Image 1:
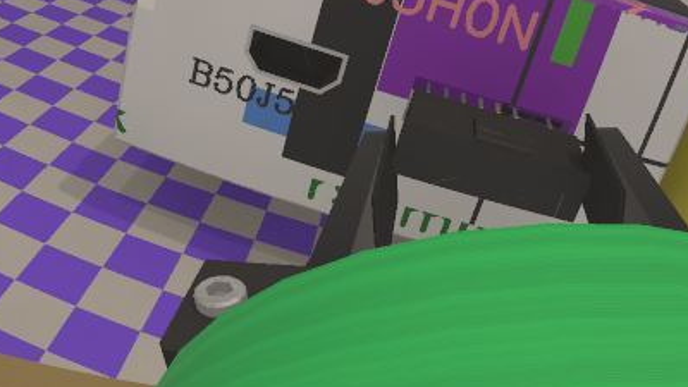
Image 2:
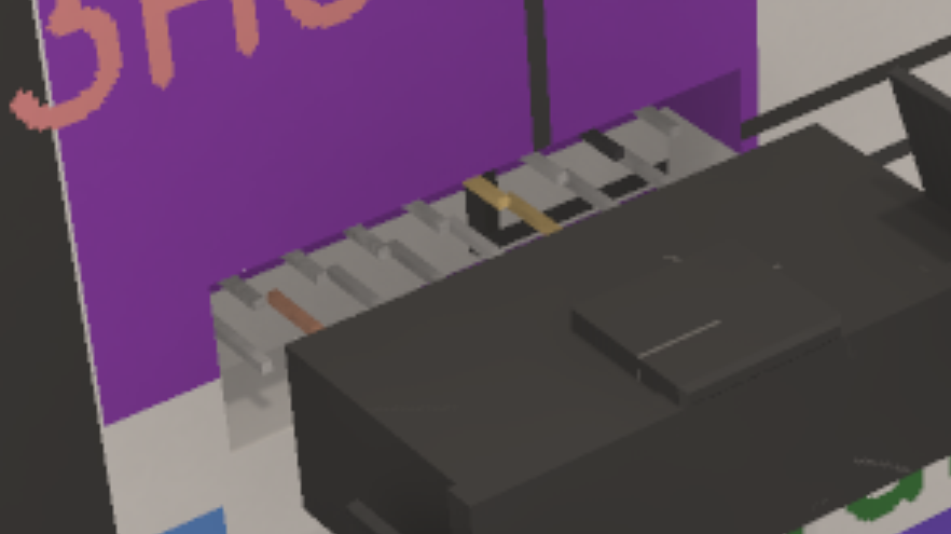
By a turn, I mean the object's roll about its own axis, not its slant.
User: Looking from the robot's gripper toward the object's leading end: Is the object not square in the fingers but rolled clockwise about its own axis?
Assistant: Yes

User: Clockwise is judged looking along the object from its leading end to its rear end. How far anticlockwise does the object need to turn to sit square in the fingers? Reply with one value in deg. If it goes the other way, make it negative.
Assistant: -18.3

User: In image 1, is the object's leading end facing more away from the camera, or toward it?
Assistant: Away

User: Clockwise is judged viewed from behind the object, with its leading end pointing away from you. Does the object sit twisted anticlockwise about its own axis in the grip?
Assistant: No
